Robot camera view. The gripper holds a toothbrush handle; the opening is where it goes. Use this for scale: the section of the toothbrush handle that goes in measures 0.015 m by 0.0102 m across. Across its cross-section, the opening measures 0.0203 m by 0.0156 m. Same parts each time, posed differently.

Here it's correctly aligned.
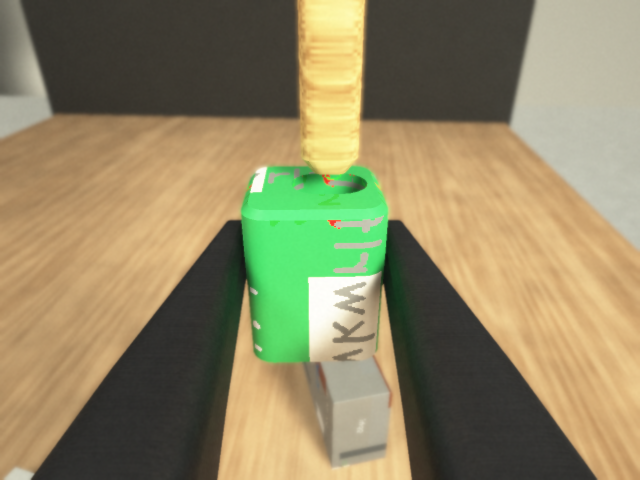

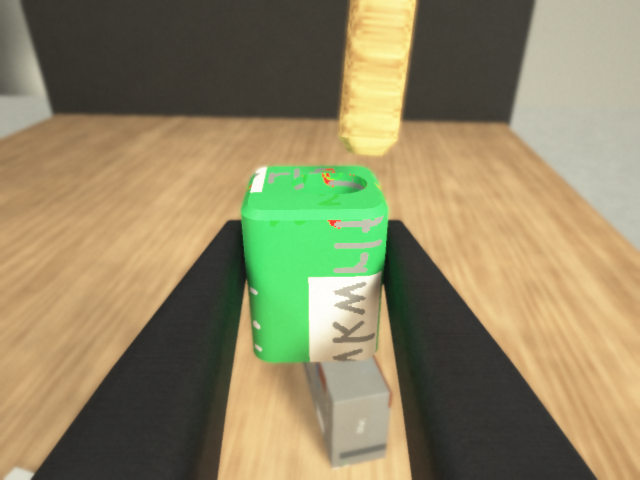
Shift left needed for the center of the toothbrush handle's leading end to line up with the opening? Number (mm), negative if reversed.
9.2
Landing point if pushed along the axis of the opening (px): x=364, y=185
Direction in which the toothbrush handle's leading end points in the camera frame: [-0.08, 0.94, 0.34]

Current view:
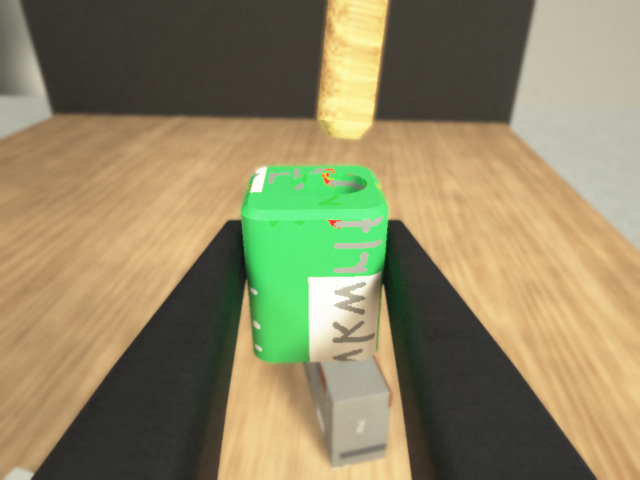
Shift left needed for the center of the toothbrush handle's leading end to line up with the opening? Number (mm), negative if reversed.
3.3
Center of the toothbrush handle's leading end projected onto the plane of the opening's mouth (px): x=341, y=177
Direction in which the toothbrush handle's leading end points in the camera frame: [-0.10, 0.96, 0.28]

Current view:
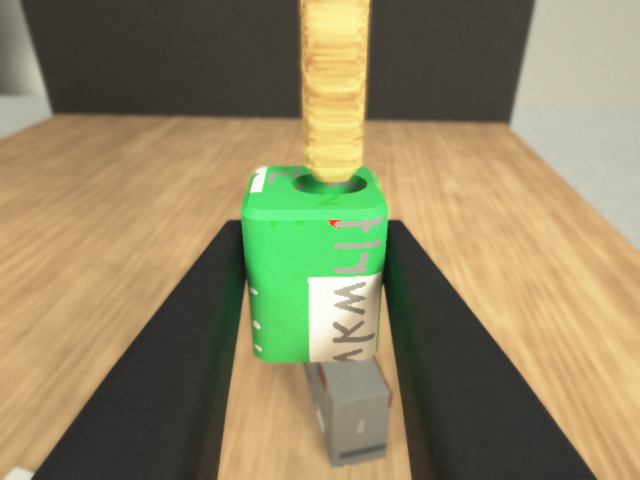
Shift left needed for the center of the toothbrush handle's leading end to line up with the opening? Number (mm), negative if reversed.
0.8
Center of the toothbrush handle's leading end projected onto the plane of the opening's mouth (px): x=332, y=186
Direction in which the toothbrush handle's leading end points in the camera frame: [0.00, 0.88, 0.47]

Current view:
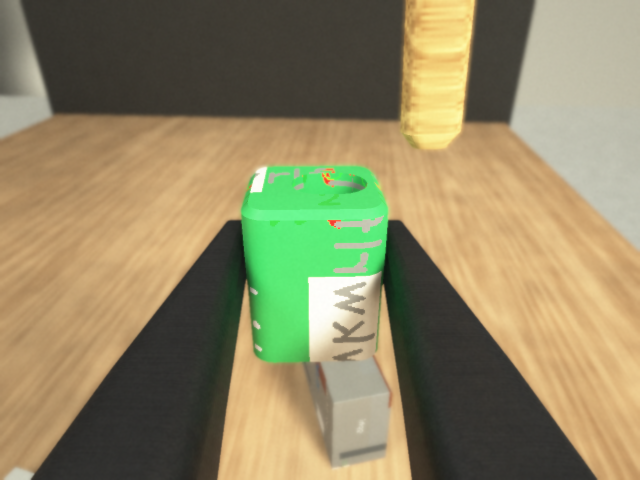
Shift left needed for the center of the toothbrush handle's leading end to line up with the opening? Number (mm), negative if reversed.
25.1
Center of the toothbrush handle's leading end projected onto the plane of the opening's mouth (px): x=424, y=184
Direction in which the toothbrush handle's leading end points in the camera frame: [0.04, 0.88, 0.47]

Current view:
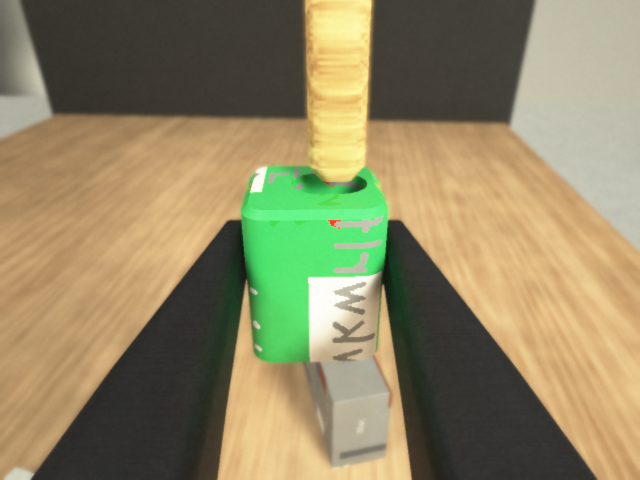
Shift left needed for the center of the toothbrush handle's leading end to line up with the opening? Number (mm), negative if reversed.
1.9
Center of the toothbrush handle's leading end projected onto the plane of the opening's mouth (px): x=336, y=181
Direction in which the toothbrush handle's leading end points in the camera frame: [0.01, 0.88, 0.47]
